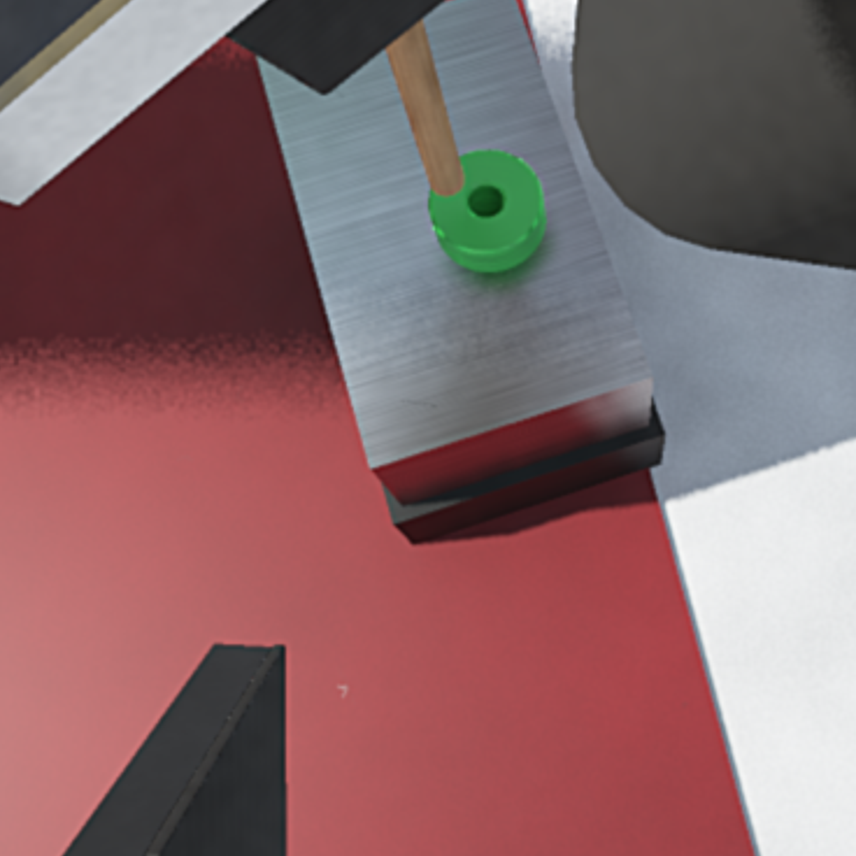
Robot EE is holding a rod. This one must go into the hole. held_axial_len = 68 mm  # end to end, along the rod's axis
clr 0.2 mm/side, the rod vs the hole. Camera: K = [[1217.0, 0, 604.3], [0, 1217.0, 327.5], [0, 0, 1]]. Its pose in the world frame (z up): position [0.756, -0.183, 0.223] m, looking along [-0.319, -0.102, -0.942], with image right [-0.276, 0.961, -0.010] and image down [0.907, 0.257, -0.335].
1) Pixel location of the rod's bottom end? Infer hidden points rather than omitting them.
(447, 181)

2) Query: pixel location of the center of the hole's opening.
(485, 199)

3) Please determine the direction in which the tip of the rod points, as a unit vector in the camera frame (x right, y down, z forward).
[0.01, 0.33, 0.94]

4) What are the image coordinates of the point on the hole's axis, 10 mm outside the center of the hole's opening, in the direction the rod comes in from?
(478, 169)

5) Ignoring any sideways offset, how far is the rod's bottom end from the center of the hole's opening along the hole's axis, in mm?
8.1 mm

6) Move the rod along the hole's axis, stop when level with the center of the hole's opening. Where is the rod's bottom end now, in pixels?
(454, 205)

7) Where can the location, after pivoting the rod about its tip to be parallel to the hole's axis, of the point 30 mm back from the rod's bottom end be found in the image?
(414, 69)

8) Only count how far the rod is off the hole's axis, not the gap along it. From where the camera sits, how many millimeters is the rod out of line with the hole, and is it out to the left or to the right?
4.7 mm, to the left

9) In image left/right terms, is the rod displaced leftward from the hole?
Yes

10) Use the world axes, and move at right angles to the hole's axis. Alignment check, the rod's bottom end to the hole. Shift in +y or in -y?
+y

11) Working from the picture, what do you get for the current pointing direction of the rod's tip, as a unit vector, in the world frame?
[0.00, 0.00, -1.00]

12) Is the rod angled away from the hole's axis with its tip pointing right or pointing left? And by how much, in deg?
0 deg

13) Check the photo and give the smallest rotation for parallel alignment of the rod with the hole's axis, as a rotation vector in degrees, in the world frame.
[0, 0, 0]

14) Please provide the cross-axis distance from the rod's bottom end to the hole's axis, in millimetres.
4.7 mm
